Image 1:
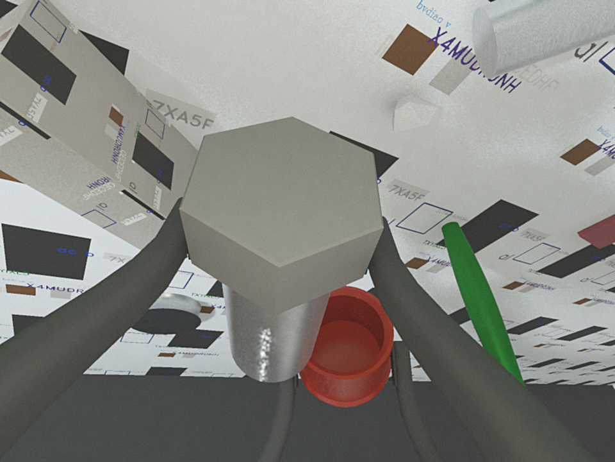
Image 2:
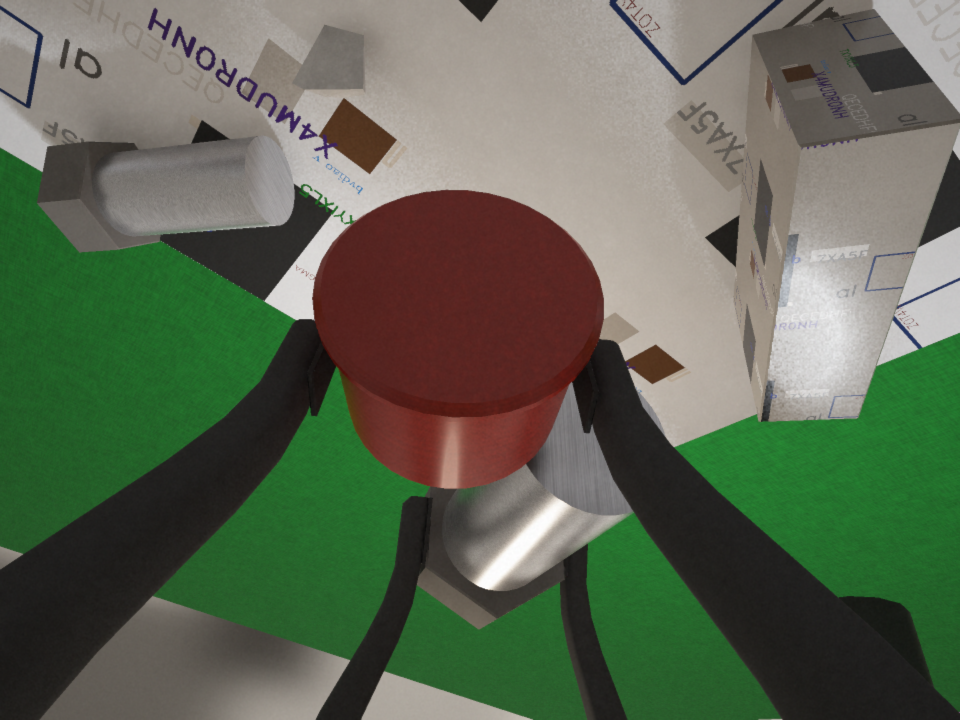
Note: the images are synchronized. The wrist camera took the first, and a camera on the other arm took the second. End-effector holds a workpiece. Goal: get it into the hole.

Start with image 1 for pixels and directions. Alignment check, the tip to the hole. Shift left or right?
right
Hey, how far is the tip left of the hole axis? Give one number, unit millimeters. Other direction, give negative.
26.4
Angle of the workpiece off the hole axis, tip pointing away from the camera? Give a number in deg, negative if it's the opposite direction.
2
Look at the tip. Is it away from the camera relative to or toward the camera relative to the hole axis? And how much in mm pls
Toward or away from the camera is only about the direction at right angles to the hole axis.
toward, 0.6 mm
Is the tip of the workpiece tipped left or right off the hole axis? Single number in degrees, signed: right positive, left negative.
-11
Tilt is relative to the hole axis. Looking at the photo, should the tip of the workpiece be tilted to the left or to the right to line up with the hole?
To the right.
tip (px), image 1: [272, 339]
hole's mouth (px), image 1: [342, 328]
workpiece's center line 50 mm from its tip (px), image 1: [279, 260]
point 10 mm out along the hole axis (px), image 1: [342, 316]
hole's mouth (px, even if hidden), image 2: [454, 388]
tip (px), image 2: [592, 433]
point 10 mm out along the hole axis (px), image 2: [452, 414]
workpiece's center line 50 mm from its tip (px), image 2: [509, 518]
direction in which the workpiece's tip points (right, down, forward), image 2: [0.26, -0.53, -0.81]
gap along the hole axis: 3.7 mm
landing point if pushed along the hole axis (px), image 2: [597, 424]
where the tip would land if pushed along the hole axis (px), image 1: [273, 343]
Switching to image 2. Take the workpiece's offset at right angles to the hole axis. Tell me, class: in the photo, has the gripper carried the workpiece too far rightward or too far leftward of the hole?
It has carried it too far rightward.
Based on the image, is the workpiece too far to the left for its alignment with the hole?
No
